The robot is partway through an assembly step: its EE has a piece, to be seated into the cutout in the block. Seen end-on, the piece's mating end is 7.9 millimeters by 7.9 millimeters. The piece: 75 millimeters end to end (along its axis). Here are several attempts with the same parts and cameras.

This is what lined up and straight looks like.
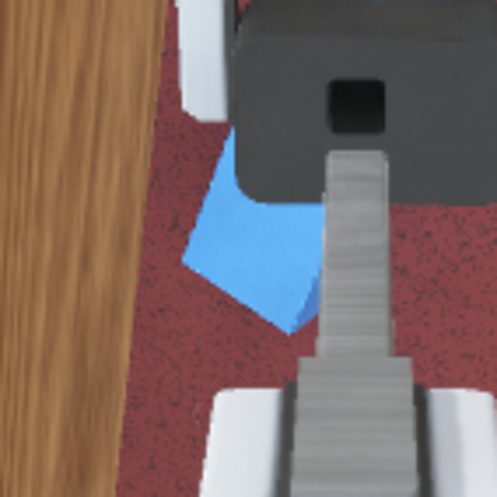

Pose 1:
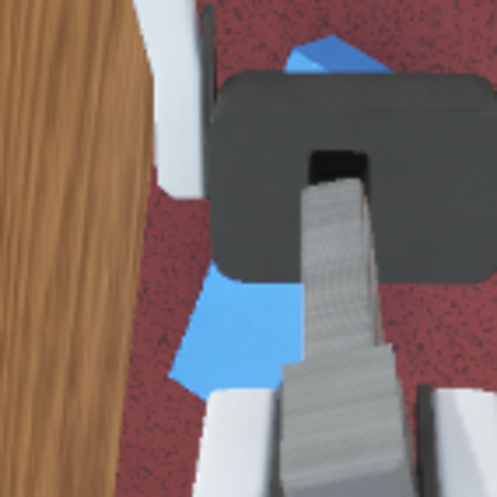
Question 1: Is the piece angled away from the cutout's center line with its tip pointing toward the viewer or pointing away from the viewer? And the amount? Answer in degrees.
0.0°
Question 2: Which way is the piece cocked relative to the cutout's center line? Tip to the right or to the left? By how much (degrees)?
Left, 2.0°
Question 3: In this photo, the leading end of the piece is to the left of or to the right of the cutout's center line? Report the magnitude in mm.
0 mm
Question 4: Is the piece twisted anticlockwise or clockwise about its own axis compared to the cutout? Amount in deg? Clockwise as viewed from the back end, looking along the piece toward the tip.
Anticlockwise, 11.8°
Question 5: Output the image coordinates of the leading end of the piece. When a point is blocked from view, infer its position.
[337, 209]
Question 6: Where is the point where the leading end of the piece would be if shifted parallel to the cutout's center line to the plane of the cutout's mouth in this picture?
[338, 180]

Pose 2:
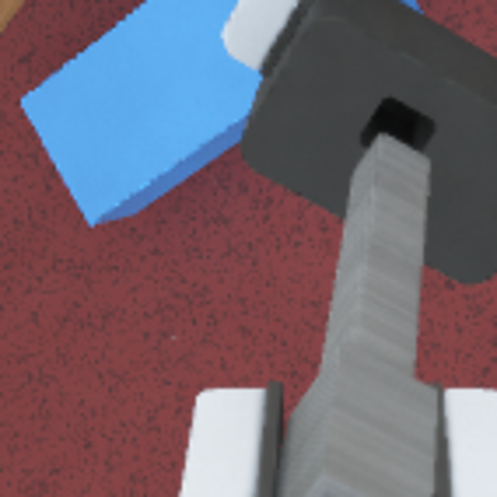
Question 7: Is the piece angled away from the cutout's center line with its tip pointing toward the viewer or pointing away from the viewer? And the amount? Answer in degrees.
Toward, 0.2°
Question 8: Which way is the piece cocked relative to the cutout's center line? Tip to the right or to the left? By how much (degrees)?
Left, 0.1°
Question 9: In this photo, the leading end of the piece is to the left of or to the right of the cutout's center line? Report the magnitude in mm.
0 mm
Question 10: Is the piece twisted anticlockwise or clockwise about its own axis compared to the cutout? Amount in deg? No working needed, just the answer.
0.0°
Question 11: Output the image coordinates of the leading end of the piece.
[391, 169]
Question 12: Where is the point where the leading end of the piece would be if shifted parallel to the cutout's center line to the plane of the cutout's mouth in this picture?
[396, 132]

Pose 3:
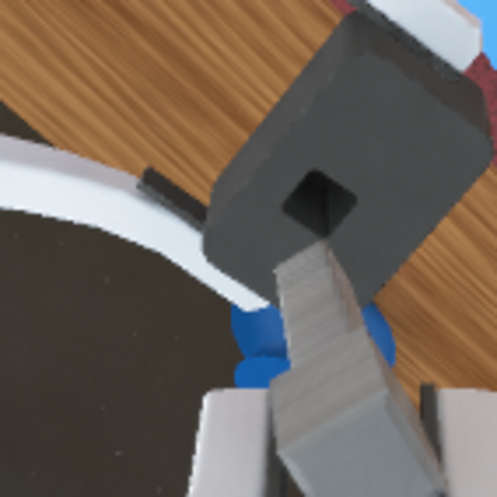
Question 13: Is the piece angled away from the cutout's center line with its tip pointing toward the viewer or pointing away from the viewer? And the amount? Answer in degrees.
Away, 15.9°
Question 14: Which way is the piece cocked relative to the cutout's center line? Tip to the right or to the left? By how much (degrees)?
Left, 4.2°
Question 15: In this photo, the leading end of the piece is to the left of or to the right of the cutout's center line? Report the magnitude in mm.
0 mm
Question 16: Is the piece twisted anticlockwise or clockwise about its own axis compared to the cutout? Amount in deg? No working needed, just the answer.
Clockwise, 23.2°
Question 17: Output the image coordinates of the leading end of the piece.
[313, 278]
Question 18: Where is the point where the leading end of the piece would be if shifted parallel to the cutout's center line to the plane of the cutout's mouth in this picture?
[316, 216]

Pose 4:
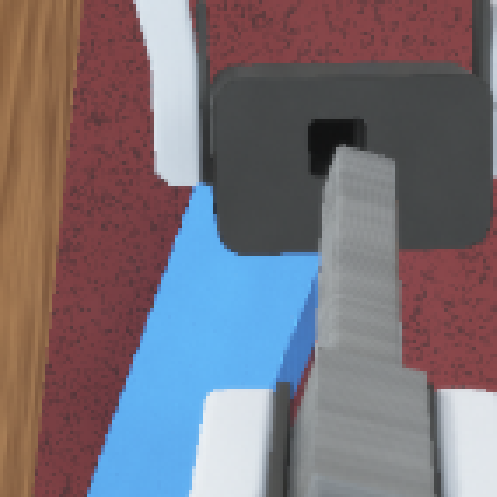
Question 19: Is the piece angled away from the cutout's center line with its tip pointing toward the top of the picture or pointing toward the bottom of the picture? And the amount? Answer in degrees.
Up, 14.6°
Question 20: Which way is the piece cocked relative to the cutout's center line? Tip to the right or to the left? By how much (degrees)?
Right, 7.0°
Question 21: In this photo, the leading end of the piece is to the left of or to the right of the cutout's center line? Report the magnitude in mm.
0 mm
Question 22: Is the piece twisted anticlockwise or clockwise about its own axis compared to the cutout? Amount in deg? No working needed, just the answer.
Clockwise, 15.7°
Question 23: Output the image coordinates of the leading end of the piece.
[358, 178]
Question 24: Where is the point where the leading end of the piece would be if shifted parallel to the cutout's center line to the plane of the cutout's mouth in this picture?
[337, 147]
